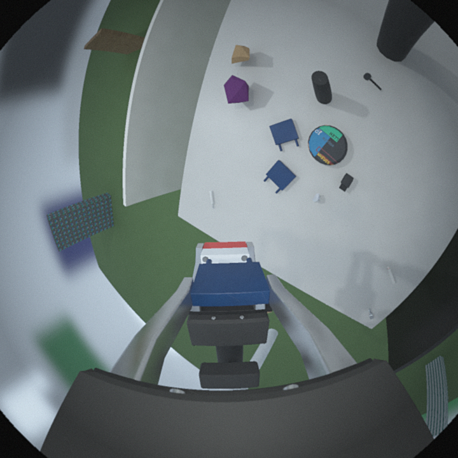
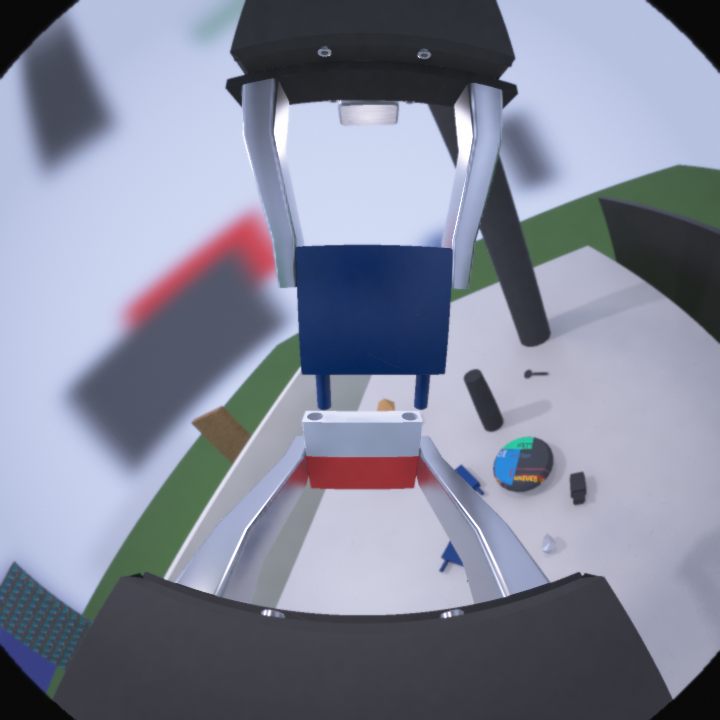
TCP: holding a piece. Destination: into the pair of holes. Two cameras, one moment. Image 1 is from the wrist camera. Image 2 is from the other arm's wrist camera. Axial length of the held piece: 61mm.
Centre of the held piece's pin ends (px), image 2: (372, 408)
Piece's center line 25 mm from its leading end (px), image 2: (373, 347)

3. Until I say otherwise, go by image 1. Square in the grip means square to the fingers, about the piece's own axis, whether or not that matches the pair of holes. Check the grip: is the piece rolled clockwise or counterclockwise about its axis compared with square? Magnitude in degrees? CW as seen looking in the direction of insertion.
0°
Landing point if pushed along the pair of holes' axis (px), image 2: (372, 416)
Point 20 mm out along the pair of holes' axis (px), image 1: (224, 268)
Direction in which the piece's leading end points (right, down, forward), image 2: [0.00, 0.95, 0.31]

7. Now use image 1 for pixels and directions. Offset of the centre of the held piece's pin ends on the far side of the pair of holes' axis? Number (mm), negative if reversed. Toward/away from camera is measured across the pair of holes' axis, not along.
0
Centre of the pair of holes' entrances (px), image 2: (362, 416)
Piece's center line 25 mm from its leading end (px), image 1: (229, 273)
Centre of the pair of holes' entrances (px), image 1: (224, 259)
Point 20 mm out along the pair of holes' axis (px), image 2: (362, 370)
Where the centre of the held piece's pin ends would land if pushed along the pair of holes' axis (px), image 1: (229, 258)
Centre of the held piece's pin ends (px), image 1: (229, 260)

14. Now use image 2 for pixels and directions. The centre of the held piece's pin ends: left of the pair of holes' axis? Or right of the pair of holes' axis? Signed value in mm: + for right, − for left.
4

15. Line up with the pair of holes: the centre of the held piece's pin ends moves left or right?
Left
